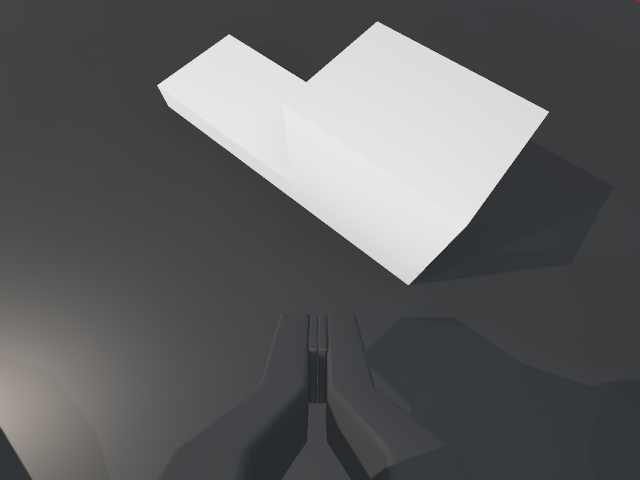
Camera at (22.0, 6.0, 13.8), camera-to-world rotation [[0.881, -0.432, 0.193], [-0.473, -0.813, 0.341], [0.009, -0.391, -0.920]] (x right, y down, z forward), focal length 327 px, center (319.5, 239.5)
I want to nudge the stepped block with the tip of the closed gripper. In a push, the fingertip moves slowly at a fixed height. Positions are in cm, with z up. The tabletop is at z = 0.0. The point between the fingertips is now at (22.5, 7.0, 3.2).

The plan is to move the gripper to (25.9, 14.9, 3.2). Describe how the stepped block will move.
It slides, and turns clockwise by about 20° (seen from above).
